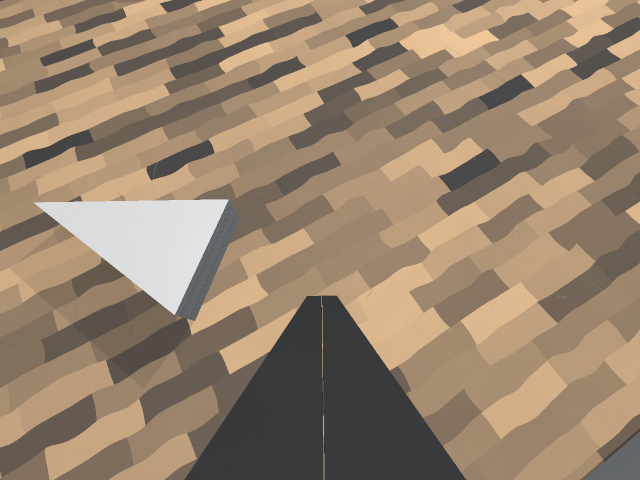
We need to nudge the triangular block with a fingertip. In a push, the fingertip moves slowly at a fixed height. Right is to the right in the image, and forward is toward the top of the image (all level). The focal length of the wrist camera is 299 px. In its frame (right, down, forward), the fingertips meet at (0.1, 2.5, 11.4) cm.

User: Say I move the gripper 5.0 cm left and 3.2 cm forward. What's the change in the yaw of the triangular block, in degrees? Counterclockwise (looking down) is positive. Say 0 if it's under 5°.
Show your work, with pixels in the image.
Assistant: The push goes from (322, 305) to (202, 229).
In the image, it goes mostly left.
The center of mass is at (156, 243). Projected to the push's height, it's at (150, 239).
The push's line passes above the center of mass.
Pushing left, above the center of mass, turns it counterclockwise.
Answer: 7

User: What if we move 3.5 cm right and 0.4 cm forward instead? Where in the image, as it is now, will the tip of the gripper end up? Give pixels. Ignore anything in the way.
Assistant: (413, 294)

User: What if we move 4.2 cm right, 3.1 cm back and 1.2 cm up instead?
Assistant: (461, 403)
